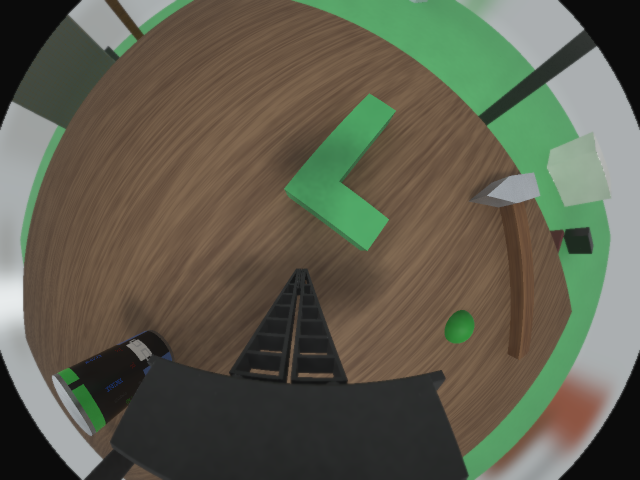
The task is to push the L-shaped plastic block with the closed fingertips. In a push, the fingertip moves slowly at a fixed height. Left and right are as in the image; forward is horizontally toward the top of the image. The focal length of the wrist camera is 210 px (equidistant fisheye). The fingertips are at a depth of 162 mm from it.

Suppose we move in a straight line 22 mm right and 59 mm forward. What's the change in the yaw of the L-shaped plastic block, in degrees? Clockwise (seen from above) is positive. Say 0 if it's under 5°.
0

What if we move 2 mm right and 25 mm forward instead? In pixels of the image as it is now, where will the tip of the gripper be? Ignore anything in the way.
[304, 239]

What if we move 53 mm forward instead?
[302, 204]

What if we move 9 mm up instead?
[300, 273]

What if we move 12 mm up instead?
[300, 274]
